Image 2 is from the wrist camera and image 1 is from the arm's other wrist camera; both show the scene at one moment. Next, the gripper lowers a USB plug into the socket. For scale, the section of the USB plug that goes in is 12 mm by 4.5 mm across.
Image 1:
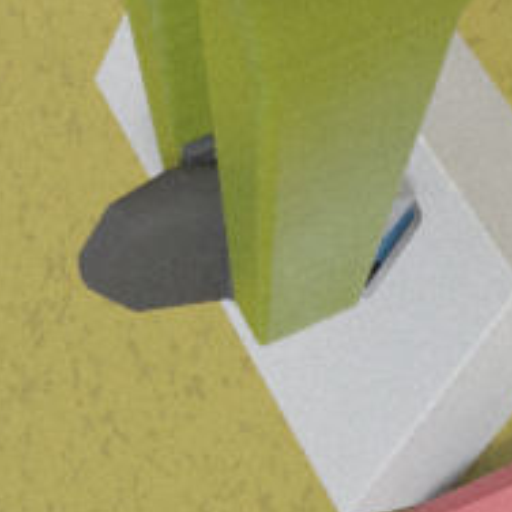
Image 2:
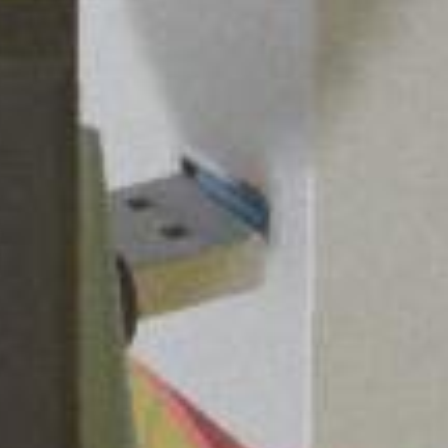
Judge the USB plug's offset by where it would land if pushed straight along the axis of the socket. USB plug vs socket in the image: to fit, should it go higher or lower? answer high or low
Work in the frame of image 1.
low
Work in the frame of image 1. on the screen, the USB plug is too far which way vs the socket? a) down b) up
b
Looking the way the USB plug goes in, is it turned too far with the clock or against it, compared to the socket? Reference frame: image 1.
With it
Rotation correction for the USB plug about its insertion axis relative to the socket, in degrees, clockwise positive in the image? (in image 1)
-3
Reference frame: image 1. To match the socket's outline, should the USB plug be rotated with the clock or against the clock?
against
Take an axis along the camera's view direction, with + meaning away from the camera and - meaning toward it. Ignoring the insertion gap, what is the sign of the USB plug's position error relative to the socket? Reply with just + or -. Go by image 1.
-
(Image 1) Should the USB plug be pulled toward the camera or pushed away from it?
pushed
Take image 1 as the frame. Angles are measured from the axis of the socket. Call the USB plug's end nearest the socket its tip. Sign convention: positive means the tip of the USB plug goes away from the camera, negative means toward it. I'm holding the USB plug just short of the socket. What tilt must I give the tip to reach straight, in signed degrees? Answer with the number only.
-2
